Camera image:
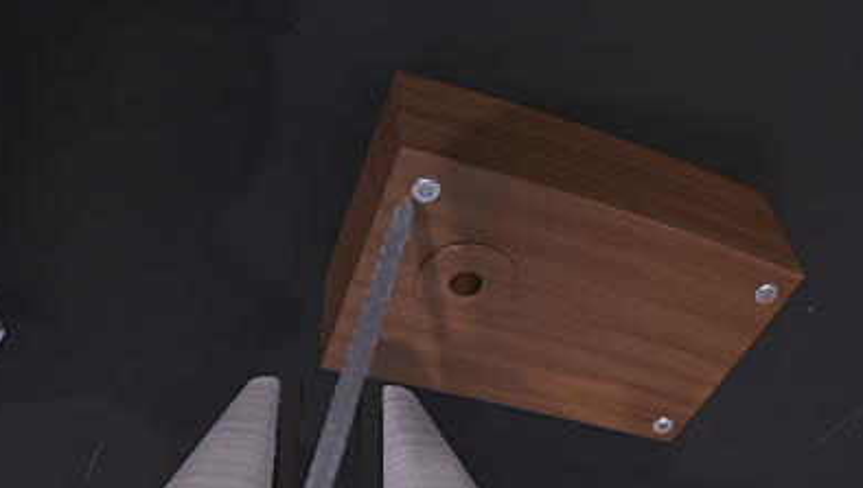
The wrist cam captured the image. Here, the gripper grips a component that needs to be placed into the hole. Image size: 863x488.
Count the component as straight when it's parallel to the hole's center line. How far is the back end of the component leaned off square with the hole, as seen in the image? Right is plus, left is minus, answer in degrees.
-11°
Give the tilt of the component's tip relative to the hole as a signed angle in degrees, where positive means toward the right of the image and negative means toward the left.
+11°
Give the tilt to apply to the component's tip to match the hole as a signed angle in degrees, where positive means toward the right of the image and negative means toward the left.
-11°
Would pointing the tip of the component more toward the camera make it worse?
No
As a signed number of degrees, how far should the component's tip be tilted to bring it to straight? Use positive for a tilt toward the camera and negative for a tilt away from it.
+4°
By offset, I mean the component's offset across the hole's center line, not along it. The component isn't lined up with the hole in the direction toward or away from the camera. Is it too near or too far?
Too near
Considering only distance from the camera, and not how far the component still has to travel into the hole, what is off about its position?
It is too close to the camera
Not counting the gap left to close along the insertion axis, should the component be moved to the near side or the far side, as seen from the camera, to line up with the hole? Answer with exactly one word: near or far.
far
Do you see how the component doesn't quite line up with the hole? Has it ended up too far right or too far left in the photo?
It's ended up too far left.
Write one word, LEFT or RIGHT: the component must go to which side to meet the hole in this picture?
RIGHT
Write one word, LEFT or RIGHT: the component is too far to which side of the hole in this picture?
LEFT
